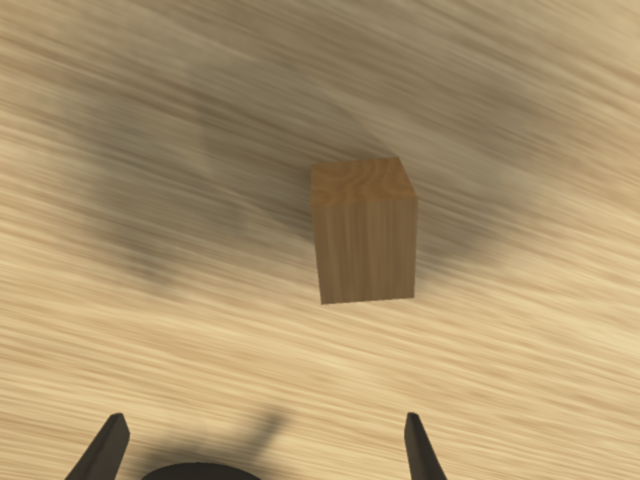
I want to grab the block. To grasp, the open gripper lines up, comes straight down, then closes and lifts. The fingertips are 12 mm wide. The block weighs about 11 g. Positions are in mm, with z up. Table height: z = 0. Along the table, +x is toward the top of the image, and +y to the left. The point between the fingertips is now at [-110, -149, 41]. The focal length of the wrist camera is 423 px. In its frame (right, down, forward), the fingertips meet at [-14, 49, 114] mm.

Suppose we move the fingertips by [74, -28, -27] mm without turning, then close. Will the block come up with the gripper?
No.
